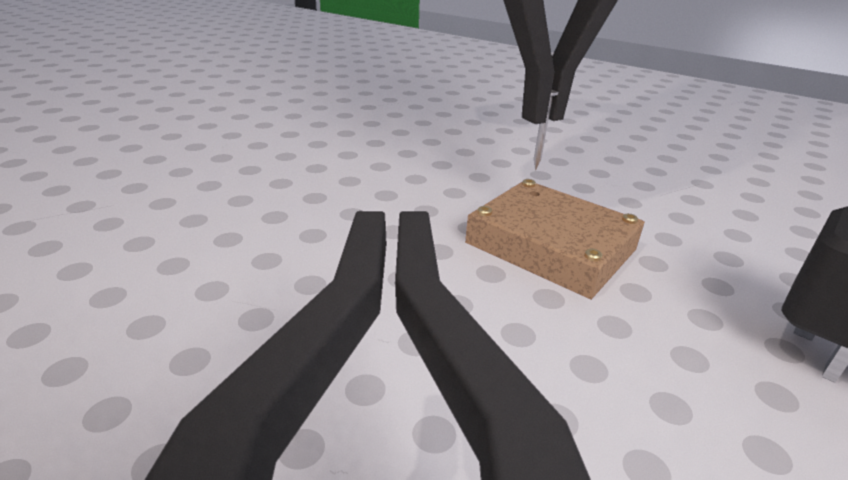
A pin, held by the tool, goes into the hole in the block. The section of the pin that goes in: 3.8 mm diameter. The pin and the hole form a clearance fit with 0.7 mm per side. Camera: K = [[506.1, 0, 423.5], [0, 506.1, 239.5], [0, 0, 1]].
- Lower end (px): (535, 170)
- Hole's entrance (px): (534, 193)
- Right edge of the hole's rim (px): (539, 194)
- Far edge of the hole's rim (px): (535, 191)
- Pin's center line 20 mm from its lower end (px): (542, 130)
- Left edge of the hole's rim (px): (529, 193)
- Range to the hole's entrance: 25.9 cm
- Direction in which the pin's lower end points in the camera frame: [-0.04, 0.84, 0.53]
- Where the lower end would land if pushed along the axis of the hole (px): (531, 194)
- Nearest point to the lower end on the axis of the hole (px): (538, 170)
